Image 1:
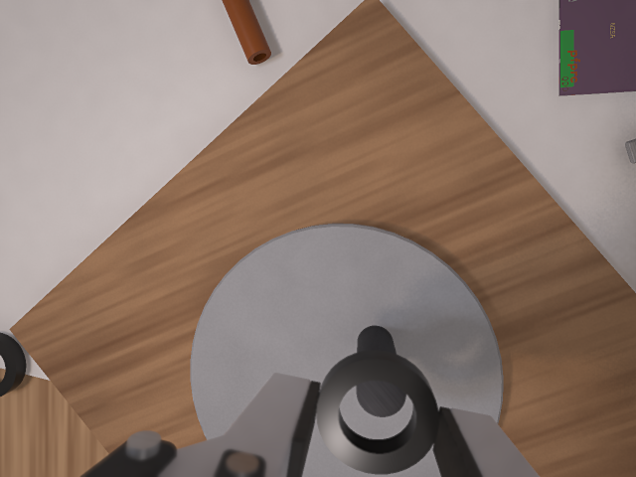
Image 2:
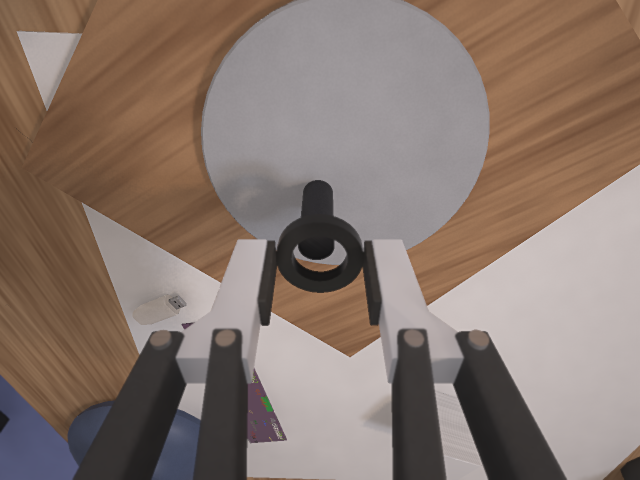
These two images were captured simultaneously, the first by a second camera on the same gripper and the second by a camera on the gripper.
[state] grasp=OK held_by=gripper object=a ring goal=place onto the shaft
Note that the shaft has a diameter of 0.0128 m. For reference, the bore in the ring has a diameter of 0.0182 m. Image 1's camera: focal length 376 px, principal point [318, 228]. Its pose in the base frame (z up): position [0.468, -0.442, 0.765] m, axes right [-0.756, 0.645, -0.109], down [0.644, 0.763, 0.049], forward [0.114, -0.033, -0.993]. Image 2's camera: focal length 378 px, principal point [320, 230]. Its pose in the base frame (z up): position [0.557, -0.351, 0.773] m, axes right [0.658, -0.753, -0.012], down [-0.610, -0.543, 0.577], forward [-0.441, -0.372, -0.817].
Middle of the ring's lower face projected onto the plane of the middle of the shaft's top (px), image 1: [375, 397]
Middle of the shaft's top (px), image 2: [316, 246]
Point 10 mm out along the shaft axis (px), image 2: [315, 264]

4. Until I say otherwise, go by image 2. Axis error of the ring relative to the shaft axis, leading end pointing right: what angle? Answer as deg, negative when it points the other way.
1
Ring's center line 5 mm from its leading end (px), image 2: [319, 259]

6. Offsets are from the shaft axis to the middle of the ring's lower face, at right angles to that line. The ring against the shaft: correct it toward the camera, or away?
away

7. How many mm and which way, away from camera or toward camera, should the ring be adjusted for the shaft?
1.4 mm away from the camera.
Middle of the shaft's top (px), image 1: [381, 393]
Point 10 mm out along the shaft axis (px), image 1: [383, 413]
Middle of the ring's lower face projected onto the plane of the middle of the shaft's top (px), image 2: [320, 243]

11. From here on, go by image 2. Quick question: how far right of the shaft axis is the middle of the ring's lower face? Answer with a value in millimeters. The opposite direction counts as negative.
1.3
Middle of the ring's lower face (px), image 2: [320, 250]
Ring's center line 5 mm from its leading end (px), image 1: [376, 416]
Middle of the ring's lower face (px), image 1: [375, 404]
